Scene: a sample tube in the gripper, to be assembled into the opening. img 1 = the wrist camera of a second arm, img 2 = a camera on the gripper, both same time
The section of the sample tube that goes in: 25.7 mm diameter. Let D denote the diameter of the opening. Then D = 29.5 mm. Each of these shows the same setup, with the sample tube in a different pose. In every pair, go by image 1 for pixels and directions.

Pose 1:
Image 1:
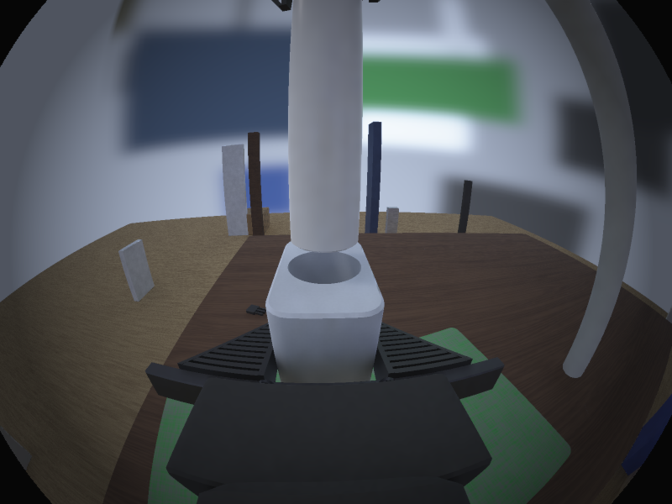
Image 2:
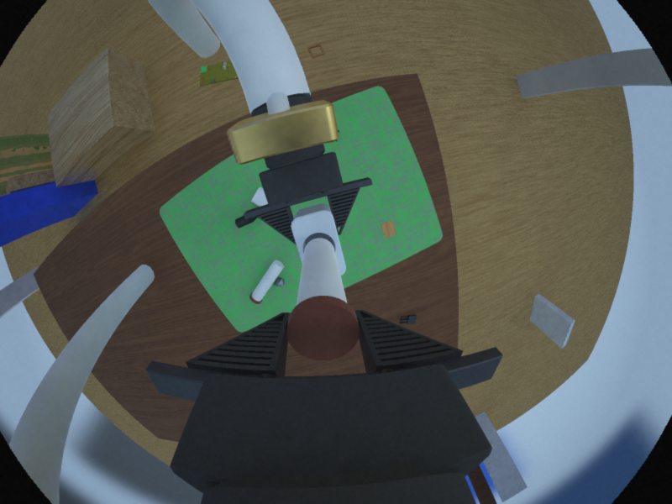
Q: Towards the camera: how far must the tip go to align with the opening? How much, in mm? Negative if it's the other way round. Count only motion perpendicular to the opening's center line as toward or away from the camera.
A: 0
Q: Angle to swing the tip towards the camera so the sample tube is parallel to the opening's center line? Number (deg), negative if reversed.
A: 0.0
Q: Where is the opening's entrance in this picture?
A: [324, 265]
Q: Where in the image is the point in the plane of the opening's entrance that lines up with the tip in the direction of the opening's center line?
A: [324, 265]

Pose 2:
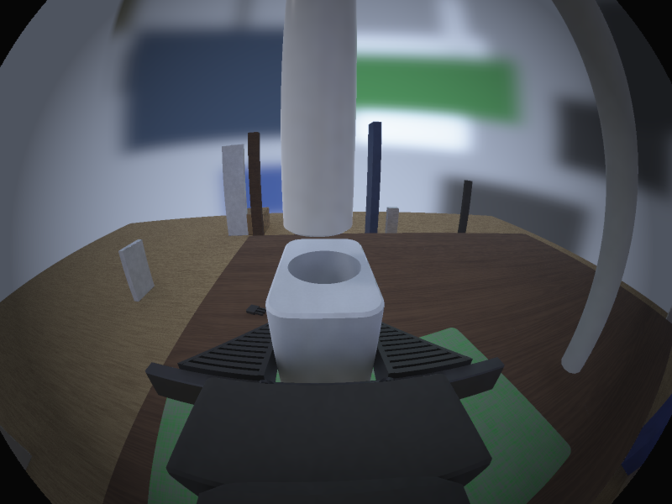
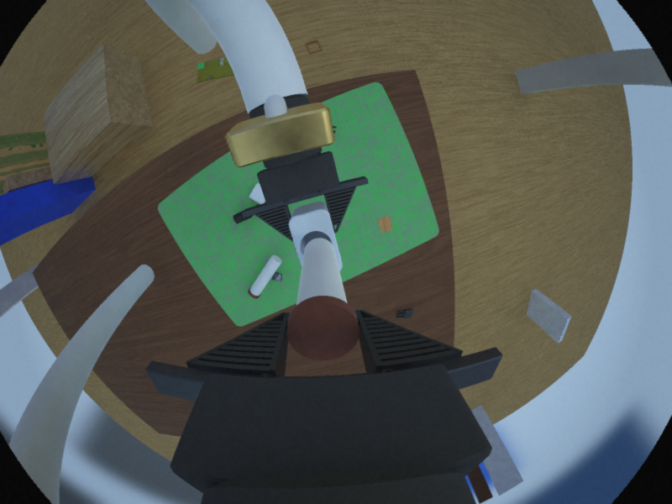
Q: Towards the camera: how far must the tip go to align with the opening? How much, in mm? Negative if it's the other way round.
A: 0
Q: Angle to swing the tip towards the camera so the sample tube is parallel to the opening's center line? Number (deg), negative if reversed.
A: +1.8
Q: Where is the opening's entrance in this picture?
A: [324, 265]
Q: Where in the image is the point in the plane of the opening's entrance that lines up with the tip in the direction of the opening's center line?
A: [318, 264]
